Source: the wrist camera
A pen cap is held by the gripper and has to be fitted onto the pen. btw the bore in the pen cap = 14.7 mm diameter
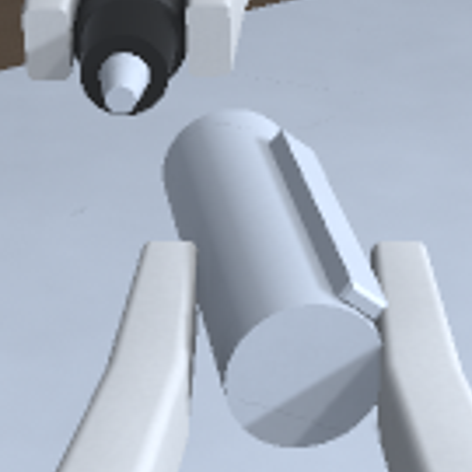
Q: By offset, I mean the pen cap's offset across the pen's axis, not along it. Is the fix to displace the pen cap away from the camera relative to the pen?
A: No
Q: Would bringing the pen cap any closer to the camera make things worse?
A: No
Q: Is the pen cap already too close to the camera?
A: No
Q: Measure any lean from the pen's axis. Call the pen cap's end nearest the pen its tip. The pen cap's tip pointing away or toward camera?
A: away
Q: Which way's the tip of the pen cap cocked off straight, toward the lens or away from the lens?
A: Away
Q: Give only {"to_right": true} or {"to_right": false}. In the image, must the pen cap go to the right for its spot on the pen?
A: {"to_right": false}
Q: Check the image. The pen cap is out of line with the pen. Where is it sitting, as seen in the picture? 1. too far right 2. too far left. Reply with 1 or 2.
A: 1
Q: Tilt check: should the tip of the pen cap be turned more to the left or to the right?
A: right
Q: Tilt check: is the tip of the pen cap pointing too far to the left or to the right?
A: left
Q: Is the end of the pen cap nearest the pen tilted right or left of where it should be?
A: left
